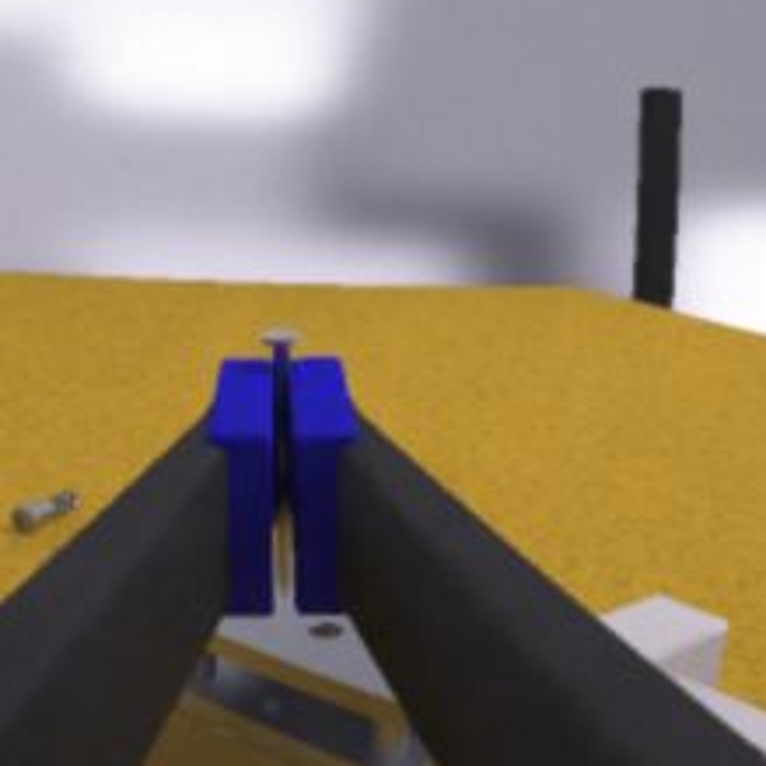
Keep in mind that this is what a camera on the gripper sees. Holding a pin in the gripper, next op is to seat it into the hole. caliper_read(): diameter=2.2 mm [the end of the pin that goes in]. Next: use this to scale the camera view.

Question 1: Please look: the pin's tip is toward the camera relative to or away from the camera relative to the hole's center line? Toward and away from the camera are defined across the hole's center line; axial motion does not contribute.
Toward
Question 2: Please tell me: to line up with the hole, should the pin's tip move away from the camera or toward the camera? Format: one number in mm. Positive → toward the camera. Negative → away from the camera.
-5
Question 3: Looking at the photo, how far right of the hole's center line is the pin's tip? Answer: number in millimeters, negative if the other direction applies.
-6
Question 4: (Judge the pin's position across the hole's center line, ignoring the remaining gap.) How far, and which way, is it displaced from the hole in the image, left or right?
6 mm left
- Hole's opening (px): (326, 629)
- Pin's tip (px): (284, 597)
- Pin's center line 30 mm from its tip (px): (281, 398)
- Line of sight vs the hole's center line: 60.8°
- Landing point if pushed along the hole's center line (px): (284, 647)
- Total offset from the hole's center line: 8 mm
